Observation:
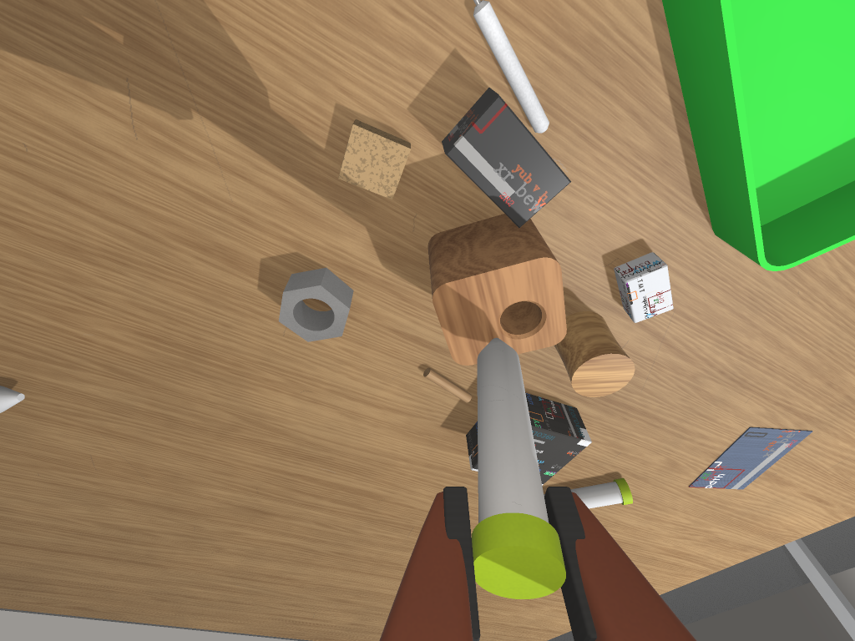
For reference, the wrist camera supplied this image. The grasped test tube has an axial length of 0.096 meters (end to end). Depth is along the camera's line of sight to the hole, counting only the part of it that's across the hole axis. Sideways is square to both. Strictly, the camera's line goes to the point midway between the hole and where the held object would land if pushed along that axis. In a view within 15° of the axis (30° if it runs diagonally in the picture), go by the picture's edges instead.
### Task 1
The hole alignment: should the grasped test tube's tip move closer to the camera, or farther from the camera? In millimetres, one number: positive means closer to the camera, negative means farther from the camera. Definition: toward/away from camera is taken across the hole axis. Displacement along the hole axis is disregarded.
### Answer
6.8

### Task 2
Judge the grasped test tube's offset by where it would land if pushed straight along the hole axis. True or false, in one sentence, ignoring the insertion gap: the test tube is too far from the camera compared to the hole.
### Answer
True, it is too far from the camera.

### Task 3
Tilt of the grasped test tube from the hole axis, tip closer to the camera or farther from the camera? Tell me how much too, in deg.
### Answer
farther, 11.5°

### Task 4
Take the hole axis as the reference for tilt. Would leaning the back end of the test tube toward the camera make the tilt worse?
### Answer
Yes

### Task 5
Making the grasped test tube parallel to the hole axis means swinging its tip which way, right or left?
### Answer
left

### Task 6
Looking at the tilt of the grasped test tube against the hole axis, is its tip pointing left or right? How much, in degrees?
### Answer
right, 4.6°
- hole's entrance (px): [521, 320]
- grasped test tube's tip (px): [496, 341]
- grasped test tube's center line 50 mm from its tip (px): [503, 423]
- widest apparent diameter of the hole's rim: 43 px
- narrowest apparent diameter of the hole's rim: 32 px
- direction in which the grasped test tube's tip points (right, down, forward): [0.11, -0.47, 0.87]
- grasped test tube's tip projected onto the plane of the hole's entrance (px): [495, 341]
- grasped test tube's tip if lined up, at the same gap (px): [522, 321]
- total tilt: 12.4°
